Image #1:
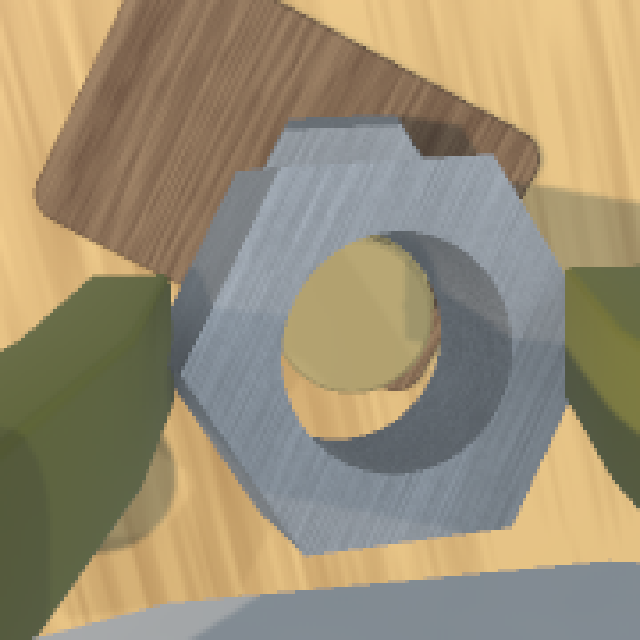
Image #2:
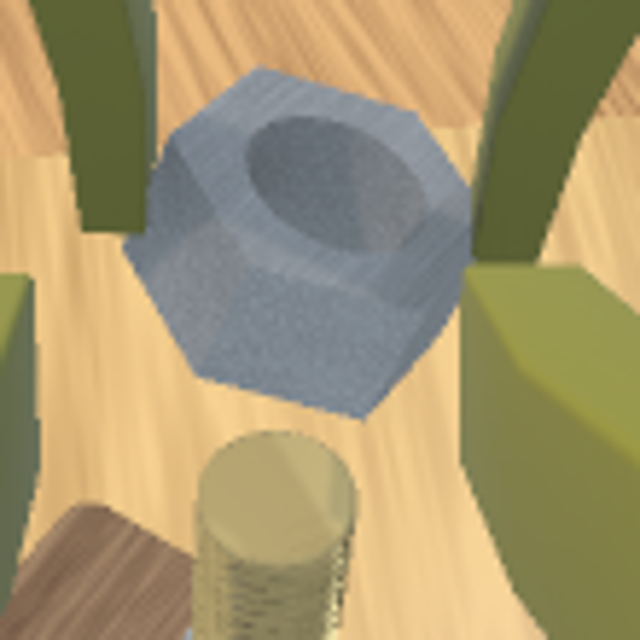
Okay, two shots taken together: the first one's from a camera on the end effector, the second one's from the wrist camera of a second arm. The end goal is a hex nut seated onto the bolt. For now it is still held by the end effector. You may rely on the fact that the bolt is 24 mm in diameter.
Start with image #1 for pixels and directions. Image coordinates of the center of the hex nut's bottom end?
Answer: (341, 333)

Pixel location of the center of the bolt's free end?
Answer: (352, 317)

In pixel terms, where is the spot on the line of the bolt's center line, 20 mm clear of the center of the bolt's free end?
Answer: (354, 356)

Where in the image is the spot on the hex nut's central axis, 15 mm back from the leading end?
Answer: (382, 347)

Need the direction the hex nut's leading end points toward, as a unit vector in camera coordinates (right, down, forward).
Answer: [-0.27, -0.06, 0.96]

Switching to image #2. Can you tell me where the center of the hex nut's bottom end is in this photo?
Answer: (282, 294)

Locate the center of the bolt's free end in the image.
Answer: (277, 494)

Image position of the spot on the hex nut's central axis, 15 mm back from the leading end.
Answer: (323, 214)

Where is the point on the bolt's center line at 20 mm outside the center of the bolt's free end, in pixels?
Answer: (285, 415)

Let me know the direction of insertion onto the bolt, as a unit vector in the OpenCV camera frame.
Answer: [-0.01, 0.62, 0.79]

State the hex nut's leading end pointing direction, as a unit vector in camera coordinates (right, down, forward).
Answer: [-0.31, 0.68, 0.67]

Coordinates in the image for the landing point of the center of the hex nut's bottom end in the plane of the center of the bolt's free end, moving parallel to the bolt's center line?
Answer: (269, 450)

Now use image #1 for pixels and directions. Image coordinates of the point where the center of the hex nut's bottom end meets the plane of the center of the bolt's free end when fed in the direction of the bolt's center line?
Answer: (339, 266)

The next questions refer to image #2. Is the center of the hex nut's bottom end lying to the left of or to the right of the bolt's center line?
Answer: left

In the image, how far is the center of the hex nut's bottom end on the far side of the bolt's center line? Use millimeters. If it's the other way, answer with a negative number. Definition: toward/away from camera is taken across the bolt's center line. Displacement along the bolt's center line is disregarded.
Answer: 7.5

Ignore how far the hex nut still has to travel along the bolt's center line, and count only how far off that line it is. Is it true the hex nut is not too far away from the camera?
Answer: No

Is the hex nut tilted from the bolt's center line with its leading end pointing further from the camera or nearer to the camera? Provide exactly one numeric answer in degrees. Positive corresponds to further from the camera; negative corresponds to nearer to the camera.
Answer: -9

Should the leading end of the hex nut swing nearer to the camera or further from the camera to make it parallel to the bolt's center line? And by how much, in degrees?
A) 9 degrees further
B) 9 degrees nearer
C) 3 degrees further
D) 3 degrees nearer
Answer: A

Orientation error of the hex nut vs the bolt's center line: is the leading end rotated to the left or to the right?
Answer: left

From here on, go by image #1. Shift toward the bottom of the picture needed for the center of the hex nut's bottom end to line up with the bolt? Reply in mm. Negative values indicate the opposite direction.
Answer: 7.5

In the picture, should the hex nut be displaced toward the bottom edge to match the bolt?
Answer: Yes
